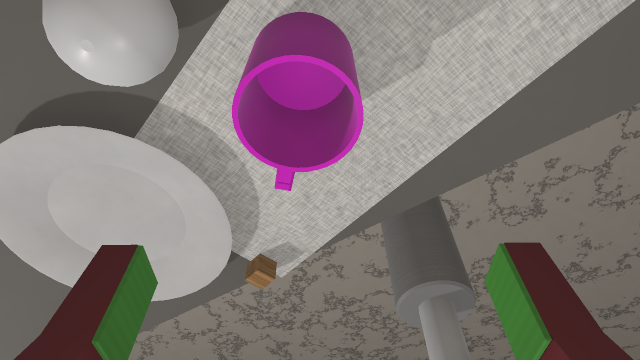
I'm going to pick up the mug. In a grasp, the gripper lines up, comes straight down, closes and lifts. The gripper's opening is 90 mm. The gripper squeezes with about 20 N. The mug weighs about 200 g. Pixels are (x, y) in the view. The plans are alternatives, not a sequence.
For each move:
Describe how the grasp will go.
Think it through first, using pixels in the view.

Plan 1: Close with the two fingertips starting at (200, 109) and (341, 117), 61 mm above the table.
Way in: a finger hits the mug at (347, 144).
Answer: A finger hits the mug on the way in.

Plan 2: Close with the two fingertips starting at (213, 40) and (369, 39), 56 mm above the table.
Way in: clear.
The fingers overlap it by 26 mm from their tips.
They only catch its edge, so the first finger pushes it aside.
Answer: A finger catches its edge, and pushes it aside.
